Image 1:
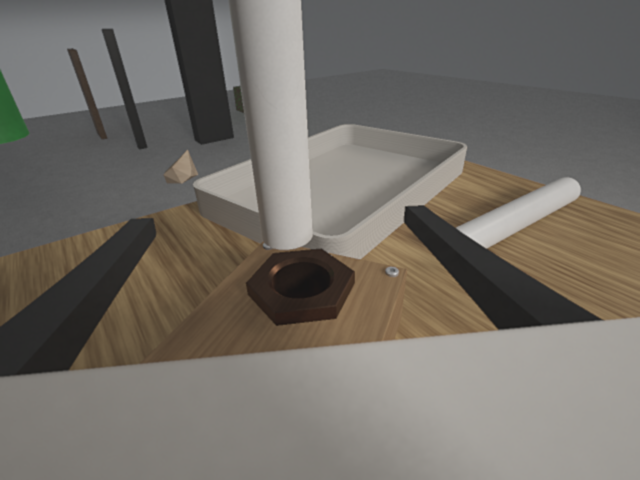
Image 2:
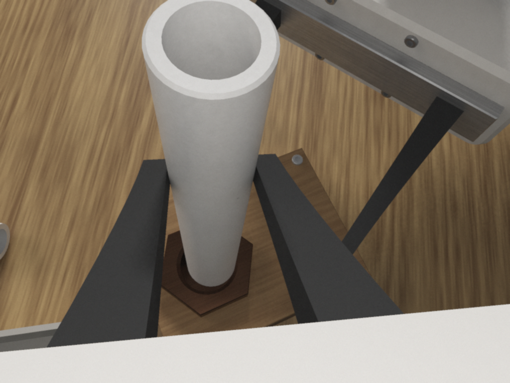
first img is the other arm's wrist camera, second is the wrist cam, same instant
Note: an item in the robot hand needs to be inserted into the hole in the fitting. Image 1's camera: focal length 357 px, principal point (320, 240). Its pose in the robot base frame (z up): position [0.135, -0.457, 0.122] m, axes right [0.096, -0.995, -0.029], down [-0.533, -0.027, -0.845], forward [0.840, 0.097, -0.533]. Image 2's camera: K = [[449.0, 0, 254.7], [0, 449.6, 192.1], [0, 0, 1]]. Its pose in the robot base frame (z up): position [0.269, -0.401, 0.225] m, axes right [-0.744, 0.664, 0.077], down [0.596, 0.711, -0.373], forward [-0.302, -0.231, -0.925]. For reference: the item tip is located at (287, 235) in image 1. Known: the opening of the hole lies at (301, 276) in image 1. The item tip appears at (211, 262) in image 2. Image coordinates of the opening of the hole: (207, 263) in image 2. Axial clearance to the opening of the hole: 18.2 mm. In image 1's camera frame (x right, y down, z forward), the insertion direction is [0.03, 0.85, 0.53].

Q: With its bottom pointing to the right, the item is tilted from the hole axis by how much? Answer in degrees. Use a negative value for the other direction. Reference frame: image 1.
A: 0.2

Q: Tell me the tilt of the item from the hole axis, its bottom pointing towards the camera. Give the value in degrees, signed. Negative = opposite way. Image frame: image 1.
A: -1.0

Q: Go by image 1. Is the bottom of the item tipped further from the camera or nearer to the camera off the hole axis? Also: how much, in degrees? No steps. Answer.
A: further, 1.0°

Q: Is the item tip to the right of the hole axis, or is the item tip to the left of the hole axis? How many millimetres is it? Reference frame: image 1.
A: left, 3.9 mm

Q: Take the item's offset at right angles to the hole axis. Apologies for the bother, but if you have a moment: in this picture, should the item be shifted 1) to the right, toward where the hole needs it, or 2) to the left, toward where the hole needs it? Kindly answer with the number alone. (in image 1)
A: 1

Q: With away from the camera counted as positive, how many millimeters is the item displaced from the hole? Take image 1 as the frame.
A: 1.7 mm

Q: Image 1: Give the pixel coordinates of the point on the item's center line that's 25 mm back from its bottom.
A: (281, 171)

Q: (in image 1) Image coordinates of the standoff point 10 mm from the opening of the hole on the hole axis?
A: (299, 255)

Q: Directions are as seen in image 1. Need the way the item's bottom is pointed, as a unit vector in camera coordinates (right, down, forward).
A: [0.03, 0.84, 0.55]

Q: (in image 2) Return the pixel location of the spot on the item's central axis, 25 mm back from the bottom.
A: (211, 244)

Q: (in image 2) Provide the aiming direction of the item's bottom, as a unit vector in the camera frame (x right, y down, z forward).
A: [-0.09, 0.38, 0.92]

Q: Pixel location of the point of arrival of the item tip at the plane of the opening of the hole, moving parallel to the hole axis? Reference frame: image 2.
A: (211, 272)

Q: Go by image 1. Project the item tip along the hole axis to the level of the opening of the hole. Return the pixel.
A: (291, 274)

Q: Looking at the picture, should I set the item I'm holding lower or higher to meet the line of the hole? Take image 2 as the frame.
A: higher

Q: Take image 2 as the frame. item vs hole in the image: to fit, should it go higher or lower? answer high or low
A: high
